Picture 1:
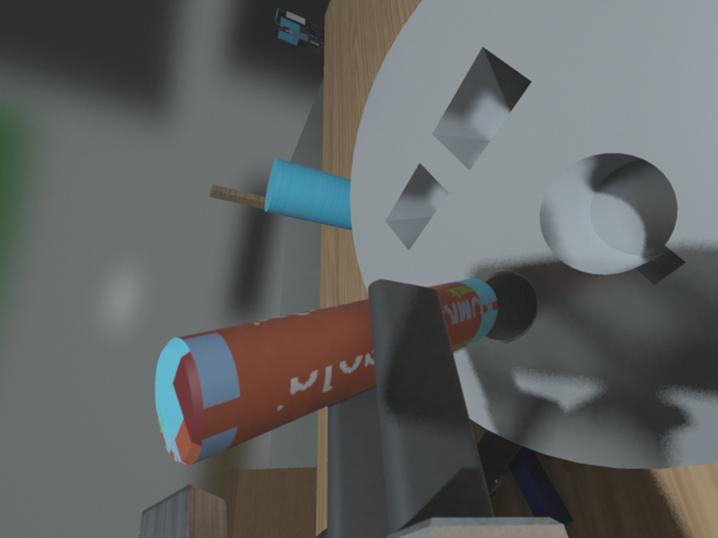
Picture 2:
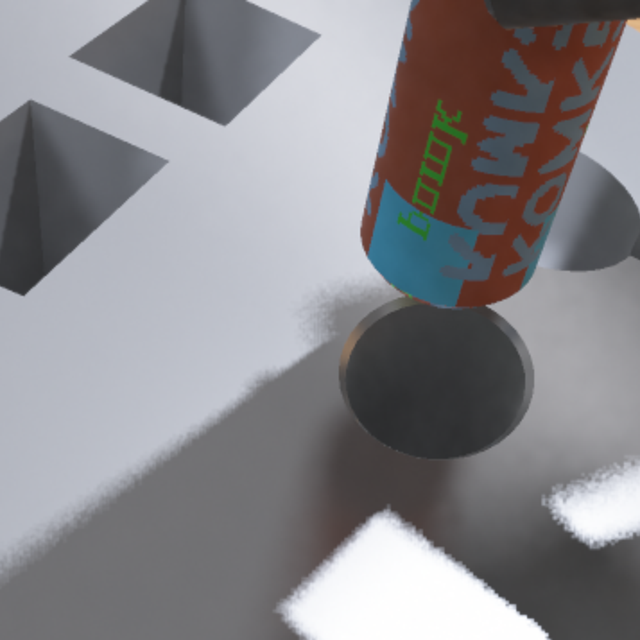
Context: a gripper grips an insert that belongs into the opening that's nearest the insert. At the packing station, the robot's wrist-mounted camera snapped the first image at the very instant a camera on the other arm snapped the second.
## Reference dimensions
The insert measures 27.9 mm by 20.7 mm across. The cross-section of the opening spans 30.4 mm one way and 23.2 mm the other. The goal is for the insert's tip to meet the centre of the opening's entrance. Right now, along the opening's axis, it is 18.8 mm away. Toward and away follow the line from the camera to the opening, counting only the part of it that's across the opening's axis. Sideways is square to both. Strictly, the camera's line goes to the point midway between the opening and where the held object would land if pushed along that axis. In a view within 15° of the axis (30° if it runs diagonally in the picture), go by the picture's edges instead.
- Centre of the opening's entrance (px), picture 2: (440, 371)

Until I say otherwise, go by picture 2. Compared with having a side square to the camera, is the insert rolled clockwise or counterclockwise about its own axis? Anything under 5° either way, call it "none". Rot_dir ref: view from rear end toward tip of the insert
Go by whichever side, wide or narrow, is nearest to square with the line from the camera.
Clockwise
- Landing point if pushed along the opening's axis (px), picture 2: (418, 360)

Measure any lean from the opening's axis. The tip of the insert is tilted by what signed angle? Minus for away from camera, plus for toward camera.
+5°
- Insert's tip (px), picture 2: (450, 247)
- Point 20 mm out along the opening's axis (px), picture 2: (476, 251)

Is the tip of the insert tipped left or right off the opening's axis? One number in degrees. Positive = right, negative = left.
-1
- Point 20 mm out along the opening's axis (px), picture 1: (469, 320)
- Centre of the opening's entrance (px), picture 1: (500, 308)

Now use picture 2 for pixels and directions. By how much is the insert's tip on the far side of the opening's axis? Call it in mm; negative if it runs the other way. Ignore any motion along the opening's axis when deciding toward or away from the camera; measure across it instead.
0.6
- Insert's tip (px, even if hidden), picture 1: (466, 312)

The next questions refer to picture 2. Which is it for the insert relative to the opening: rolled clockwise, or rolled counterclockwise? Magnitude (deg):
0°
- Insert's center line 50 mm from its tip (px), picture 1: (363, 344)
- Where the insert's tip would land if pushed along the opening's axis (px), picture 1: (494, 301)

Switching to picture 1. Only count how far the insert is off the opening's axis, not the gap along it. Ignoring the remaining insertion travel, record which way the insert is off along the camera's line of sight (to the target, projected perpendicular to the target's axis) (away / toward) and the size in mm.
Away, 0.9 mm

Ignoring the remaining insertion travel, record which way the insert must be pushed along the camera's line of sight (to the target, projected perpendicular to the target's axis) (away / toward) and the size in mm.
Toward, 0.9 mm

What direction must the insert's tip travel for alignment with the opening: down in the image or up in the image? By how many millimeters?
Down, 3.0 mm

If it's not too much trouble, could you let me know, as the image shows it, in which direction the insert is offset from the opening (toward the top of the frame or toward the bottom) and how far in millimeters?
Toward the top of the frame, 3.0 mm
